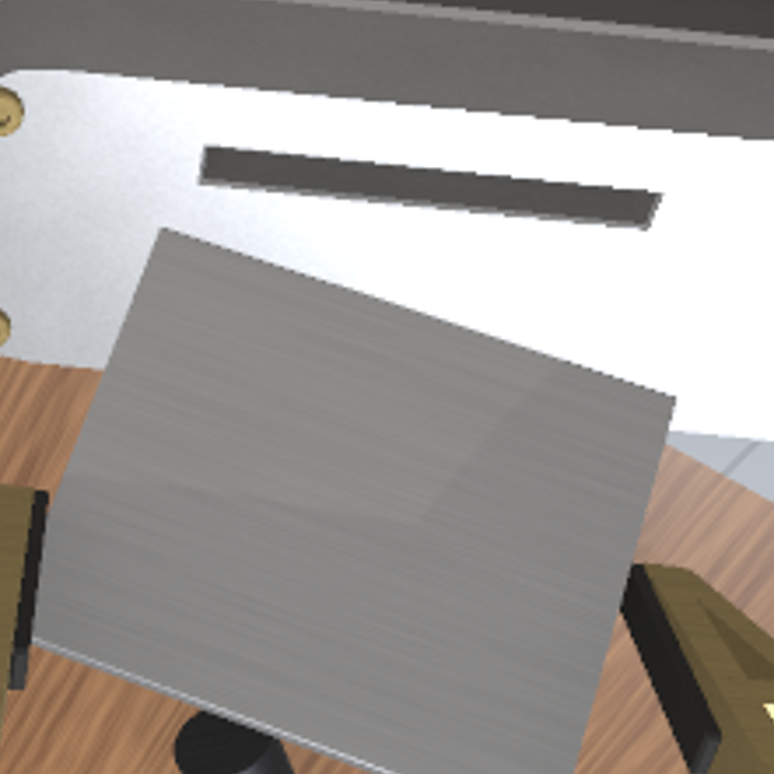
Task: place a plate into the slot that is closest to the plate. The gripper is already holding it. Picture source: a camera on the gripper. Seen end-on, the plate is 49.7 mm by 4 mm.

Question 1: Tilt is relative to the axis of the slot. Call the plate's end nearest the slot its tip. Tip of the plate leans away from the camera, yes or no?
No

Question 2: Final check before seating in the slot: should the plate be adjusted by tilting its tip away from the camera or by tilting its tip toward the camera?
It should be adjusted by tilting its tip 25° away from the camera.

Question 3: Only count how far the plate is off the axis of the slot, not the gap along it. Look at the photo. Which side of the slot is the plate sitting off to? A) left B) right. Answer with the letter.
A

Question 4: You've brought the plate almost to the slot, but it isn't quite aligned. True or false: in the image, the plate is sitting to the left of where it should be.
True

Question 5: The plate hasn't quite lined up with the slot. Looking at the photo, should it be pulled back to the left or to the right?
It should be pulled back to the right.

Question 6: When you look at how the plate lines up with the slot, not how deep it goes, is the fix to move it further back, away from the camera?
Yes

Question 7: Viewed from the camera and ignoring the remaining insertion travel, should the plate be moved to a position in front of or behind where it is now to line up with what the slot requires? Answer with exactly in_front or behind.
behind

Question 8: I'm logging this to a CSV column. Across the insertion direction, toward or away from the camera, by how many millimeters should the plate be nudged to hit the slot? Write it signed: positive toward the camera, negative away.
-7.2

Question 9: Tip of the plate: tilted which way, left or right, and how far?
24° to the right

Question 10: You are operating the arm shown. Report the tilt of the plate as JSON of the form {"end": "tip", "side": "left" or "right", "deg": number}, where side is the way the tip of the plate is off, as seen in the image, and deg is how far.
{"end": "tip", "side": "right", "deg": 24}
